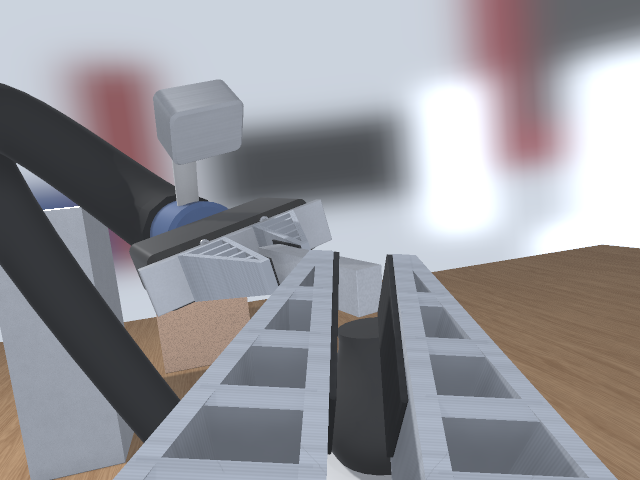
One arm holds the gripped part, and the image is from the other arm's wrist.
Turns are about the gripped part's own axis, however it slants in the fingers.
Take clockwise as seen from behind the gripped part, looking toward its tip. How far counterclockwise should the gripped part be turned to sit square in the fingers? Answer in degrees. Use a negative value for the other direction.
-13

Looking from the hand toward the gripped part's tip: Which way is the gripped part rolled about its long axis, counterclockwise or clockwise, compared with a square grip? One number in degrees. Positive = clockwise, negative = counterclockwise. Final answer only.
-13

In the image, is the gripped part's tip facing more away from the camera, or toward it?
Toward
